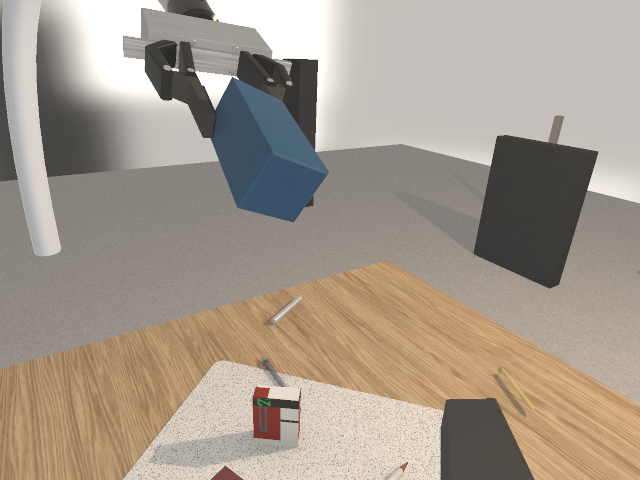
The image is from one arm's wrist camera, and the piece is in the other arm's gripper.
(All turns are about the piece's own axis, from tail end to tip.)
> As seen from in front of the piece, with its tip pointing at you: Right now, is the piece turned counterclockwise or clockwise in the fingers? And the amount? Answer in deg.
clockwise, 18.5°
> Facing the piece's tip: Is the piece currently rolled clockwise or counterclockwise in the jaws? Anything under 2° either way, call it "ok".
clockwise
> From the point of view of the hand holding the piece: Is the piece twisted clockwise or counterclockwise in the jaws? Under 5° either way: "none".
counterclockwise
